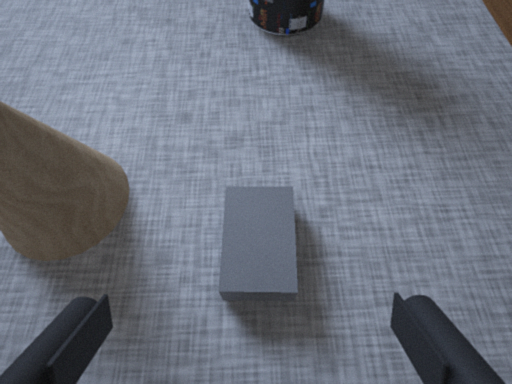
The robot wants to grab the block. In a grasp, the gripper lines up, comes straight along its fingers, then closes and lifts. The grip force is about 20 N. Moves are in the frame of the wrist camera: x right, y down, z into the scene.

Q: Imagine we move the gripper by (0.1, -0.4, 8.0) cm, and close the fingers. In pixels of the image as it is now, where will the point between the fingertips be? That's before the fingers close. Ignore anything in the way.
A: (255, 248)

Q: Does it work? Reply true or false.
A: true
